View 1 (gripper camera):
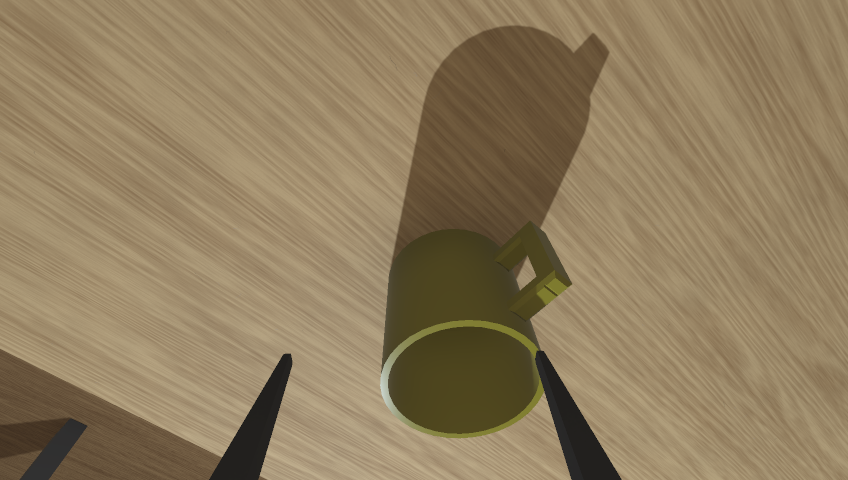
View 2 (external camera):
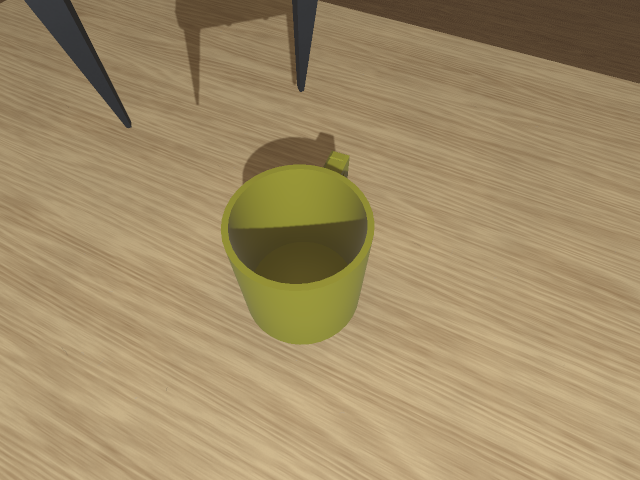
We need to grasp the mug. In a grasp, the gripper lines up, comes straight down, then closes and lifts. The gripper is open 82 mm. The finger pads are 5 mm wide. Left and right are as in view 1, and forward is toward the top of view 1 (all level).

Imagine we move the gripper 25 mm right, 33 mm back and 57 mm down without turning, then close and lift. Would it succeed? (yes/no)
yes

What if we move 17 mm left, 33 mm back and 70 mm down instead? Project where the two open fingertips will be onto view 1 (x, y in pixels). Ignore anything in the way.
(299, 305) and (460, 303)

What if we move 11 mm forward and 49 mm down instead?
(315, 254) and (511, 252)

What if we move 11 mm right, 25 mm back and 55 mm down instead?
(351, 311) and (525, 309)

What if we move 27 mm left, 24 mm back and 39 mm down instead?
(259, 334) and (447, 332)

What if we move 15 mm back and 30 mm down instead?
(314, 331) and (513, 329)

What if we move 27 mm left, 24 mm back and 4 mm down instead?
(230, 398) and (454, 395)

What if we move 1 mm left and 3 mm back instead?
(290, 363) and (532, 360)

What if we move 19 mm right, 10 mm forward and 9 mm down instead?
(348, 316) and (587, 314)
